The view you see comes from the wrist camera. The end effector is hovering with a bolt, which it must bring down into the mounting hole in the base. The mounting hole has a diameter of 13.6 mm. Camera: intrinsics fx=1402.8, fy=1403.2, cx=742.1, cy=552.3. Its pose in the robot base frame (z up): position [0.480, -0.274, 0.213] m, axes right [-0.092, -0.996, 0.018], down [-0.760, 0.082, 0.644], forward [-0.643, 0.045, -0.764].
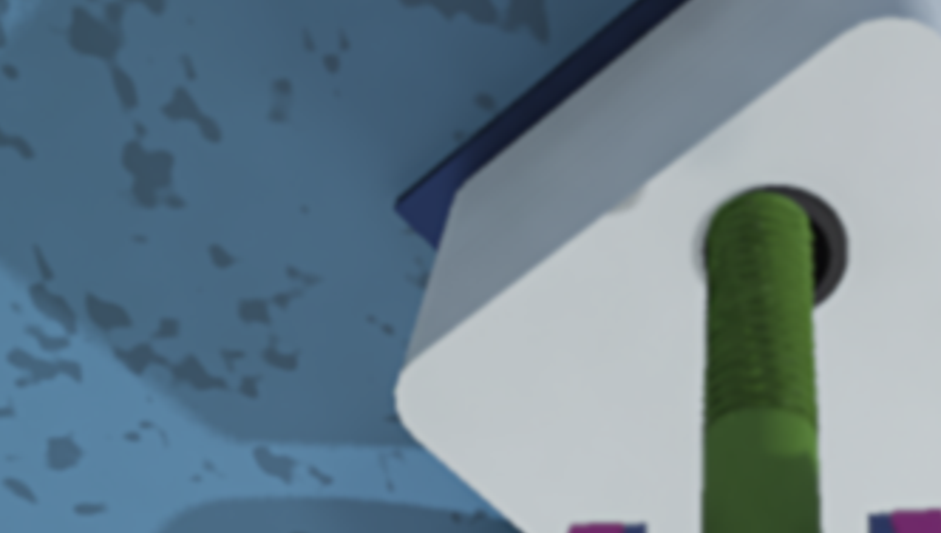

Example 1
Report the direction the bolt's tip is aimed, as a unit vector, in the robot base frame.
[0.24, -0.04, -0.97]
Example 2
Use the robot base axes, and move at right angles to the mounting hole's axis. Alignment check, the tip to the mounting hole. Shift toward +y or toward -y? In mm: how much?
2 mm -y
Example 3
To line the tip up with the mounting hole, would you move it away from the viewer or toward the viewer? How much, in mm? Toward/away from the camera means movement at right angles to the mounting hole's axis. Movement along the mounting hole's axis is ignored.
10 mm away
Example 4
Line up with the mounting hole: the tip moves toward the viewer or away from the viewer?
Away
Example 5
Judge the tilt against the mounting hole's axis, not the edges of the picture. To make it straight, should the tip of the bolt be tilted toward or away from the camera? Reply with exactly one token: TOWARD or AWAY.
AWAY
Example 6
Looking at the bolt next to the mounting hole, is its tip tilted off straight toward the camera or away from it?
Its tip is tilted off toward the camera.
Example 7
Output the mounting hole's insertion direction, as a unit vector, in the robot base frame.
[0.00, 0.00, -1.00]
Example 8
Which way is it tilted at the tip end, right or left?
right
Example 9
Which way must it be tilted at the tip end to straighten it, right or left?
left
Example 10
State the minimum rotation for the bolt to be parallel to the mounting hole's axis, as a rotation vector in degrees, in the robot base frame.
[2, 14, 0]
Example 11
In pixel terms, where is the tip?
[758, 230]
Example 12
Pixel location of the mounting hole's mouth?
[776, 257]
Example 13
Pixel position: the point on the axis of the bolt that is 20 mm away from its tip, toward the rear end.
[759, 361]
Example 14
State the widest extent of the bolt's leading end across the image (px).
102
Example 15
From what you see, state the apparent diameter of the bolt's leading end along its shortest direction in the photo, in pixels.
79
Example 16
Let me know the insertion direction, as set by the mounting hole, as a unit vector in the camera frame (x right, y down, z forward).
[-0.02, -0.64, 0.76]
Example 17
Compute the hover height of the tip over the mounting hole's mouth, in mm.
11
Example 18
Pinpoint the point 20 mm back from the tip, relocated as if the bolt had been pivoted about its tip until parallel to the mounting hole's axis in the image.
[763, 323]
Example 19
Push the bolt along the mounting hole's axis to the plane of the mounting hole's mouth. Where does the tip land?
[755, 185]
